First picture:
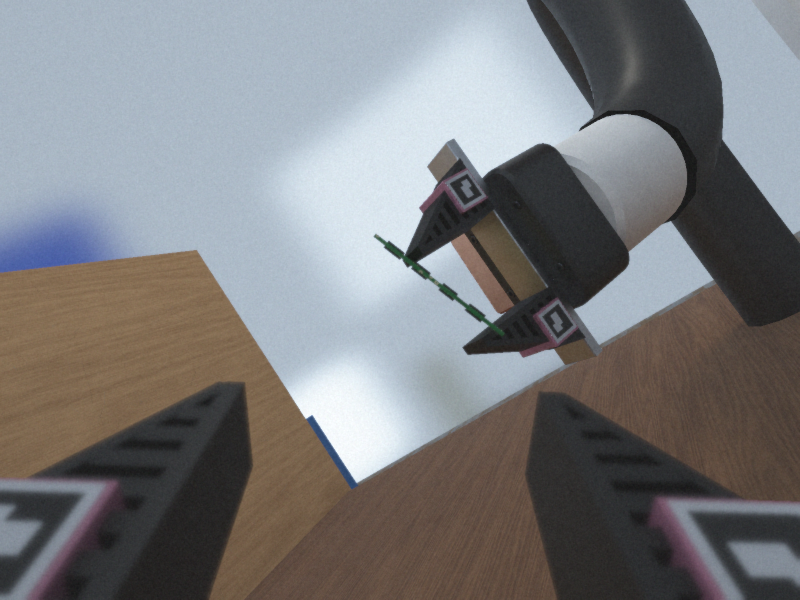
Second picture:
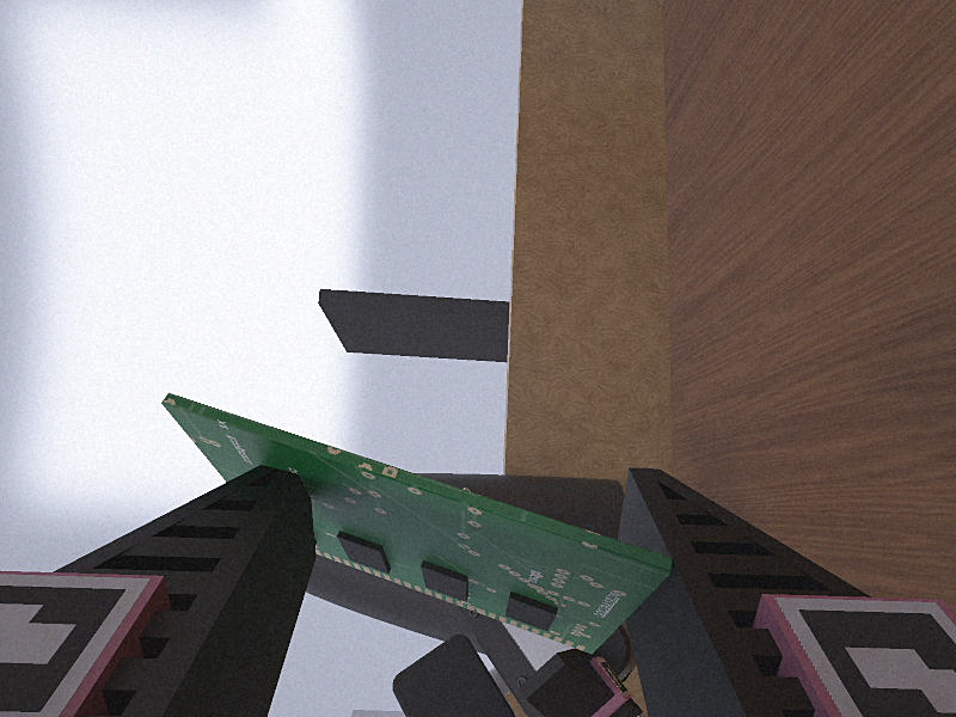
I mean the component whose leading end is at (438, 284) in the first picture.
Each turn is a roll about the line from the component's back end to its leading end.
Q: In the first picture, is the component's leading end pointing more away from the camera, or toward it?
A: toward

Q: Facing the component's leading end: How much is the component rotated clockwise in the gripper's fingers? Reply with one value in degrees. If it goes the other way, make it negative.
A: -17.6

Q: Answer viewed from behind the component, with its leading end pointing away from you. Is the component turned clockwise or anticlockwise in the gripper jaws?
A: clockwise

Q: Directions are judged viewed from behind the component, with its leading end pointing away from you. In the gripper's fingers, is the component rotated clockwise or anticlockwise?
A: clockwise
